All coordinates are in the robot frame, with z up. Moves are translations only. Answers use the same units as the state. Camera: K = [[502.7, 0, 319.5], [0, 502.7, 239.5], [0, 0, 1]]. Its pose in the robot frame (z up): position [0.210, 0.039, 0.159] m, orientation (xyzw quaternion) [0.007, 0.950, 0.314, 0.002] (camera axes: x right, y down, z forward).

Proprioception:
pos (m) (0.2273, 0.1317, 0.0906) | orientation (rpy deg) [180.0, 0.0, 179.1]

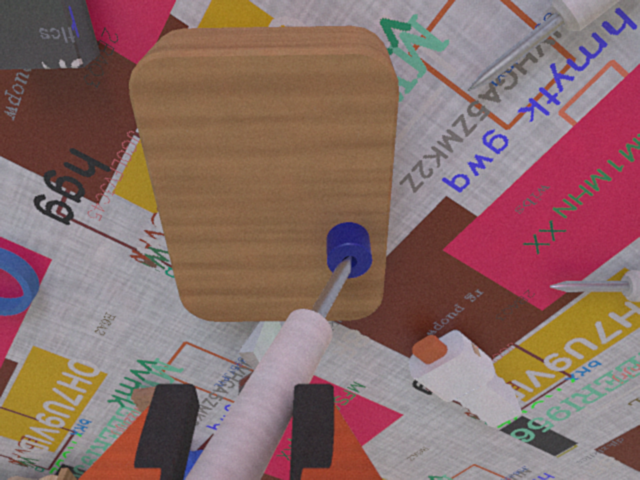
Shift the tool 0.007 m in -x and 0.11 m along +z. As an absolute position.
(0.2203, 0.1317, 0.2006)
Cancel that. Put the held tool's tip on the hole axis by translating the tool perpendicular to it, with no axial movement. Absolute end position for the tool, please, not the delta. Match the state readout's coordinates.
(0.2274, 0.1351, 0.0906)
